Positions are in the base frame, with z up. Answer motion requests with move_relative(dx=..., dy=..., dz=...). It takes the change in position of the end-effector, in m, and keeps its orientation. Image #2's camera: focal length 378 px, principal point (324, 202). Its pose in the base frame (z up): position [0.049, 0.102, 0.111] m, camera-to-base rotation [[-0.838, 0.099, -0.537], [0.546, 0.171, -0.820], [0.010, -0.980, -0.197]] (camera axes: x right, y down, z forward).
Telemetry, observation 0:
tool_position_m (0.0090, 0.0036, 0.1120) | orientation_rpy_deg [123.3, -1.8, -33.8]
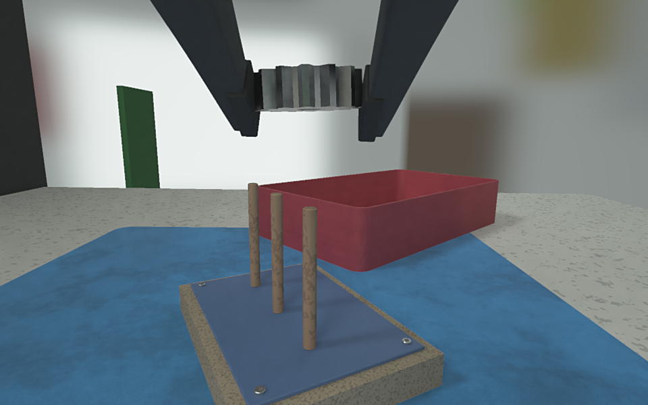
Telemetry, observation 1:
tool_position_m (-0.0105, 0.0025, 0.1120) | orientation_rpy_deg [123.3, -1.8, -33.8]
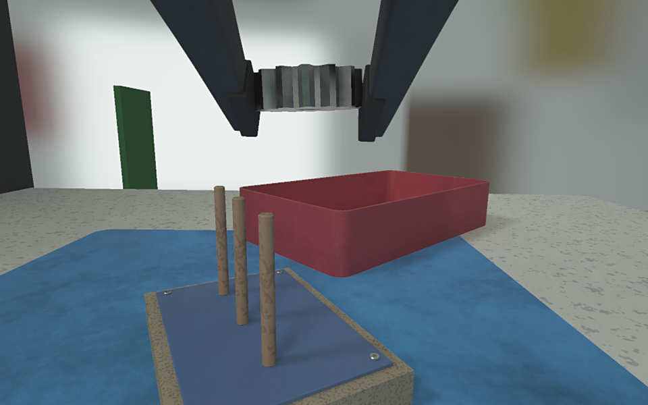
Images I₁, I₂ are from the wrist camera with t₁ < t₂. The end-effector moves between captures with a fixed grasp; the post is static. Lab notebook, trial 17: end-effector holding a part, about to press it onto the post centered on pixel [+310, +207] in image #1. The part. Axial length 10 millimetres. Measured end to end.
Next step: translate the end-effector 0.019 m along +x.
move_relative(dx=0.0190, dy=0.0000, dz=0.0000)
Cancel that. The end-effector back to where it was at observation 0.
move_relative(dx=0.0195, dy=0.0011, dz=0.0000)
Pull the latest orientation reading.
[123.3, -1.8, -33.8]
